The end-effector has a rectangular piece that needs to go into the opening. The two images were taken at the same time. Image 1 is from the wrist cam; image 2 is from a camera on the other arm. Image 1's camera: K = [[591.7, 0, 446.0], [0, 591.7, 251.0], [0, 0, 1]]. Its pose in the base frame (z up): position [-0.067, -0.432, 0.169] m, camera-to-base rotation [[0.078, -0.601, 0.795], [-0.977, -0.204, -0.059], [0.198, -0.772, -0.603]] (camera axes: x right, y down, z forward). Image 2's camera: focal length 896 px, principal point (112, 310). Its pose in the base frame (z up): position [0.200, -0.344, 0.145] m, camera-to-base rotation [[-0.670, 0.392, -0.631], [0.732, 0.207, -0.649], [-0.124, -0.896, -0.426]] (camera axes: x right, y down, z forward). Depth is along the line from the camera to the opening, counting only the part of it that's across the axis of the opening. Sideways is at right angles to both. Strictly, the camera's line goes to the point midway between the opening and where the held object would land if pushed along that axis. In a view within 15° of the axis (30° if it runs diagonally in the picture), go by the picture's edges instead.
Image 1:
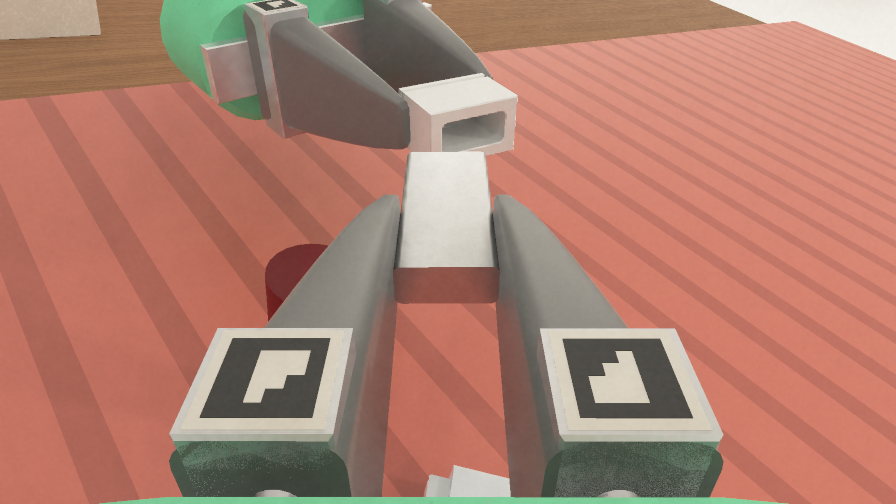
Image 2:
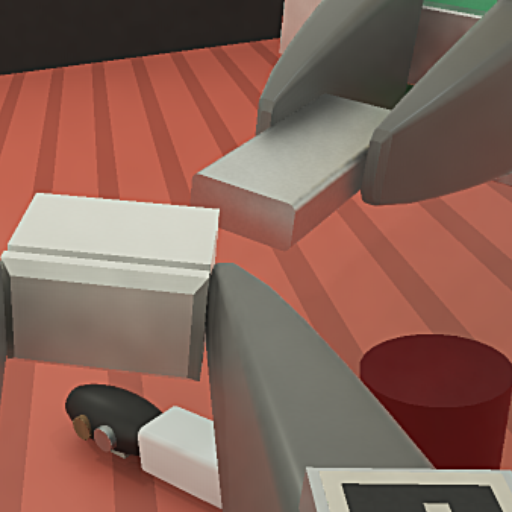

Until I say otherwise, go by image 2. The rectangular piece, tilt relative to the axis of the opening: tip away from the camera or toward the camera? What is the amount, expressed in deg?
5.4 degrees away
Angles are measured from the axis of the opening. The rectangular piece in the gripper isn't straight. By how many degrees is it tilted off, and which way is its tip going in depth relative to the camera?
5.4°, tip away from the camera
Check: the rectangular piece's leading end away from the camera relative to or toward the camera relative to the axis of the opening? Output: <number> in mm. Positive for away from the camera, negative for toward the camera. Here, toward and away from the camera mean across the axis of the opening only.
-3.1
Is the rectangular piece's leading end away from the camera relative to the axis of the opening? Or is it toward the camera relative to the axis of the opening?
Toward
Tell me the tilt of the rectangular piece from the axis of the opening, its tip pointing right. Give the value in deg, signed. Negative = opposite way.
-27.4
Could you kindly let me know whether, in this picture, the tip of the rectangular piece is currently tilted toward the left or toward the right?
The tip is tilted toward the left.
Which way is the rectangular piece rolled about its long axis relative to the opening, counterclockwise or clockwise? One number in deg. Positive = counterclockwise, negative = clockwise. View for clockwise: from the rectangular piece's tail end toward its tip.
0.4
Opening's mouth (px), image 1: (474, 133)
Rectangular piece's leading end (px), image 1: (446, 167)
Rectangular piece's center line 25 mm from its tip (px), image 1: (446, 216)
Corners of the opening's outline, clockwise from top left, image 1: (442, 124), (506, 110), (504, 141), (442, 156)
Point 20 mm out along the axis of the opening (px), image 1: (510, 160)
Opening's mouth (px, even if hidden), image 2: (125, 248)
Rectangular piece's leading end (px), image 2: (240, 211)
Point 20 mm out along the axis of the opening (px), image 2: (142, 197)
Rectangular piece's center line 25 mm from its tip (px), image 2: (304, 165)
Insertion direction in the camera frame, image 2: [-0.17, 0.54, -0.83]
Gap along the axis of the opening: 16.4 mm
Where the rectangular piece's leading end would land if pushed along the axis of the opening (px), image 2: (234, 256)
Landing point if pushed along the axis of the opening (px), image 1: (420, 143)
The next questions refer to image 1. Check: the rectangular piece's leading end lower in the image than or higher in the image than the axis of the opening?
Lower
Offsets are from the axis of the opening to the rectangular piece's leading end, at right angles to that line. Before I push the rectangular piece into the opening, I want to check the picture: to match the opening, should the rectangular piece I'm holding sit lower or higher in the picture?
higher
